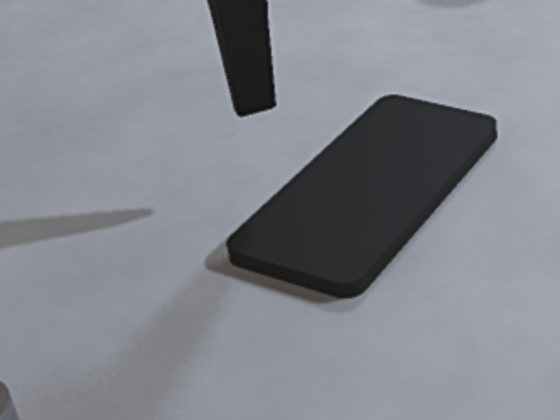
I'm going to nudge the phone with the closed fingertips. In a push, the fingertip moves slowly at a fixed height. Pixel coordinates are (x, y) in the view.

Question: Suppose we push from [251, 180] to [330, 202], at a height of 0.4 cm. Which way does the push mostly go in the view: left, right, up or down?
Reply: right

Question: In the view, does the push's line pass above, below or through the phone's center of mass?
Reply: Below it

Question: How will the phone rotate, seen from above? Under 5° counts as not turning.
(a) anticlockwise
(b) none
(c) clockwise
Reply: a
